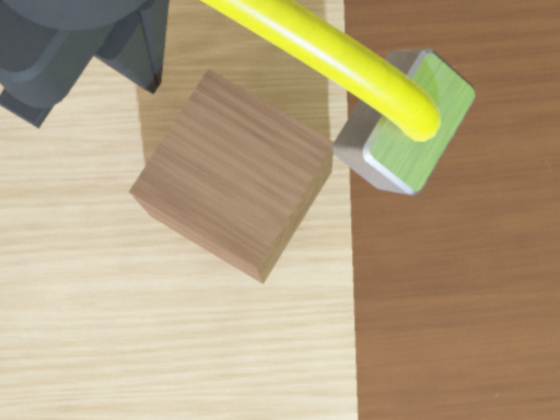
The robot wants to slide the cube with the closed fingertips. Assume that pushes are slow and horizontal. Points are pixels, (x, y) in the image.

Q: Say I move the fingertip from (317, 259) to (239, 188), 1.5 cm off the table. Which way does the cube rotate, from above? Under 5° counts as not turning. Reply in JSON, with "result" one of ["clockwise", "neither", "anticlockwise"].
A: {"result": "neither"}
